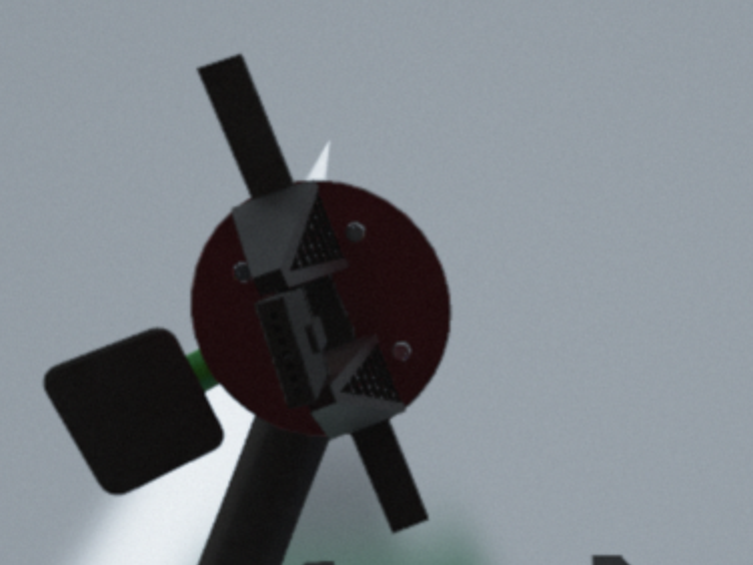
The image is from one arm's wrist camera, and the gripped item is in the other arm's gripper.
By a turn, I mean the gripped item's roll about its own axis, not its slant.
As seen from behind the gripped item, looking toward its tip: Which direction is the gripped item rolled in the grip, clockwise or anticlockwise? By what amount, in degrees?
Anticlockwise, 5.7°
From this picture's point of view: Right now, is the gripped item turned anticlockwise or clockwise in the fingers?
Clockwise
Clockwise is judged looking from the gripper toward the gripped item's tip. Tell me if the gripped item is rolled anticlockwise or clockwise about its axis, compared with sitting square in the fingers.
Anticlockwise
